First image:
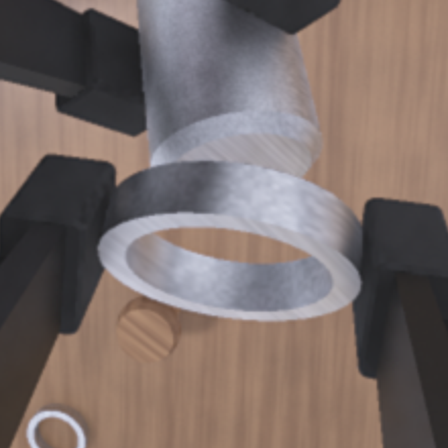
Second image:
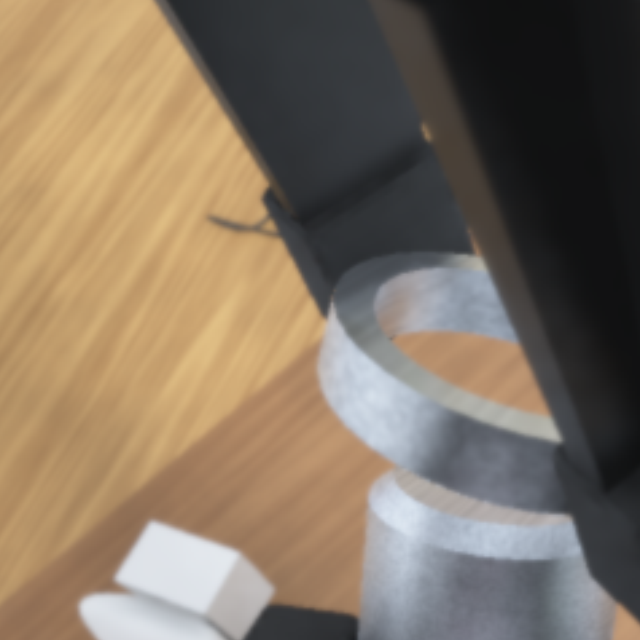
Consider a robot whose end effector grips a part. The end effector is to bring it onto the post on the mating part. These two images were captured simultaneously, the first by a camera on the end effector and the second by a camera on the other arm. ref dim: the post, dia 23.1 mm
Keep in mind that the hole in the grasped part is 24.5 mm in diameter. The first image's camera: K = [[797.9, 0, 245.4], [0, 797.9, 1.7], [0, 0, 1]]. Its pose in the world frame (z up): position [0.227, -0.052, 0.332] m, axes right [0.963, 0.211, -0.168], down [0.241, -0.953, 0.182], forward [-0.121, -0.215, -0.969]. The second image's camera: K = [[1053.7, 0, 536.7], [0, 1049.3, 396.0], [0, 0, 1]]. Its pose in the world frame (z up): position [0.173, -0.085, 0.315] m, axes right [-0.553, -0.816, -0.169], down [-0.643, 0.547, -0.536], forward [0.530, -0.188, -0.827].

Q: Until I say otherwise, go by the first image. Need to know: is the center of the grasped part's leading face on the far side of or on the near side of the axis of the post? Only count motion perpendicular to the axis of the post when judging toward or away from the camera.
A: near side
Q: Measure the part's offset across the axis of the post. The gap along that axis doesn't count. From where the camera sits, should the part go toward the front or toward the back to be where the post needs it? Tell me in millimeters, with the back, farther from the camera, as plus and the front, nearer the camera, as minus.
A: +2.9 mm
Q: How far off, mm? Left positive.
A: 1.6 mm
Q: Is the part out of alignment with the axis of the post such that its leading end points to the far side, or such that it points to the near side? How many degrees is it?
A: 2° to the far side
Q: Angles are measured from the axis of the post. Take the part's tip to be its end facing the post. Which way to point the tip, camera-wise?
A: Toward the camera.
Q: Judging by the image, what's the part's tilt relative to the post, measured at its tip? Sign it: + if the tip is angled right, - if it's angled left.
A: 16°
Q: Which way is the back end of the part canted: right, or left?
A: It's canted left.
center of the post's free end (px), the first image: (239, 171)
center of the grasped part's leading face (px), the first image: (235, 222)
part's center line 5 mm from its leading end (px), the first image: (229, 262)
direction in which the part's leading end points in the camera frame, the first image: [0.12, -0.76, 0.64]
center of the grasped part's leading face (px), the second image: (502, 403)
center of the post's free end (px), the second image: (502, 481)
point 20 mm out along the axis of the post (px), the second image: (528, 257)
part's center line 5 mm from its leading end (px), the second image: (519, 351)
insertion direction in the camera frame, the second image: [-0.11, 0.95, 0.27]
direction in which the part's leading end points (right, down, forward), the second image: [-0.29, 0.84, 0.45]
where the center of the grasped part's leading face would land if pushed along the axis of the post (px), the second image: (492, 494)
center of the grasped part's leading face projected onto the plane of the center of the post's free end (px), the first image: (226, 162)
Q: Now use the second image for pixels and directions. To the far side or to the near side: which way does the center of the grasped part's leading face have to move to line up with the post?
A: far side
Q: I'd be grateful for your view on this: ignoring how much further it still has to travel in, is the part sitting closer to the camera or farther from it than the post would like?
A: closer
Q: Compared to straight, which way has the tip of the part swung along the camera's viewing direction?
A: Away from the camera
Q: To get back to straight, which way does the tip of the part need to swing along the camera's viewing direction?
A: Toward the camera
